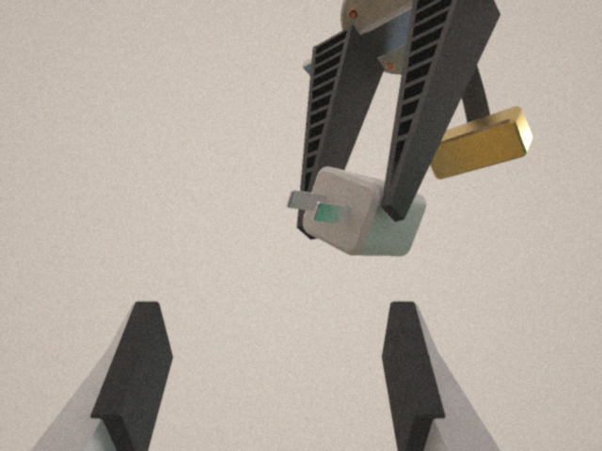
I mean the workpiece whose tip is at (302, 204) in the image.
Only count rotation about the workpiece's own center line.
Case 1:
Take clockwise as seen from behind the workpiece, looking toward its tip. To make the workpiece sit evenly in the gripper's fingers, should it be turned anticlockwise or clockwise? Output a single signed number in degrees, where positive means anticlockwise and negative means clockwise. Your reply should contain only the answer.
-31
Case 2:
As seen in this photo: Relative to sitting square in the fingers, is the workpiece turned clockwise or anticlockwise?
clockwise
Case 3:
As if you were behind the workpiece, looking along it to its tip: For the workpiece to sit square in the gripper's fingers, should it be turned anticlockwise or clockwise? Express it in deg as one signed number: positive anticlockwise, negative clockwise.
-31
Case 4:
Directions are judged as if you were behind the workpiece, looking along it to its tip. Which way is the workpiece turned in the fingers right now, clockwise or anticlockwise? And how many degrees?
31 degrees anticlockwise
